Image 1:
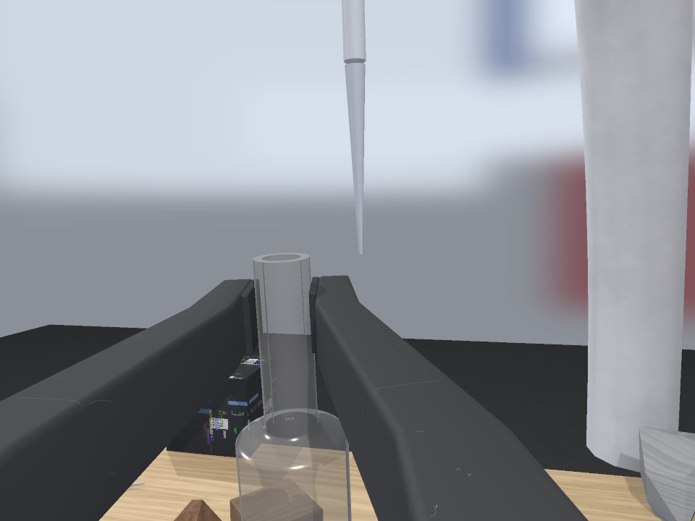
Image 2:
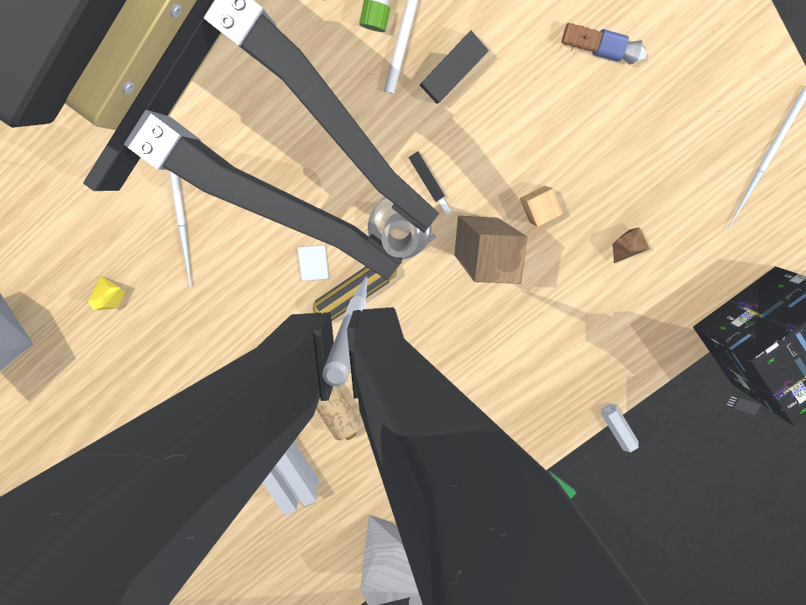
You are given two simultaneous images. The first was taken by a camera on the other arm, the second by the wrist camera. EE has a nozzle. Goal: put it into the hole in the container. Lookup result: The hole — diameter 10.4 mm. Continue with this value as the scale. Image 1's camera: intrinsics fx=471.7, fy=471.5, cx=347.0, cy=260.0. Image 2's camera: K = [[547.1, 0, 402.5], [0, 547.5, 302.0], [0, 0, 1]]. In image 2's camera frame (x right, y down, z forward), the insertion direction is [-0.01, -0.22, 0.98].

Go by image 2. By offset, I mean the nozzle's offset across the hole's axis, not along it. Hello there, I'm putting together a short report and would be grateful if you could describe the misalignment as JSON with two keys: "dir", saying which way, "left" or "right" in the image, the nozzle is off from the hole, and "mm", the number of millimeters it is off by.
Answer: {"dir": "left", "mm": 14}
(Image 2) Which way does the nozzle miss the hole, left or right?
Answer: left
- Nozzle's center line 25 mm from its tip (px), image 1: (357, 158)
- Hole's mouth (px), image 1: (281, 257)
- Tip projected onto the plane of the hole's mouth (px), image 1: (360, 255)
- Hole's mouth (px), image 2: (400, 239)
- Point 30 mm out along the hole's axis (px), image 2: (400, 248)
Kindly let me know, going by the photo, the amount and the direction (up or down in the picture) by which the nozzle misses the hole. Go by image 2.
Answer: Down, 16 mm
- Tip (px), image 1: (360, 253)
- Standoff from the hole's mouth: 0 mm
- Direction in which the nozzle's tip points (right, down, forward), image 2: [-0.01, -0.22, 0.98]
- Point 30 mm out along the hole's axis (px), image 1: (274, 143)
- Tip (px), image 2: (366, 277)
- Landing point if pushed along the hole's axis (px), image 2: (366, 277)
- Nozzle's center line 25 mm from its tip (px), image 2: (362, 289)
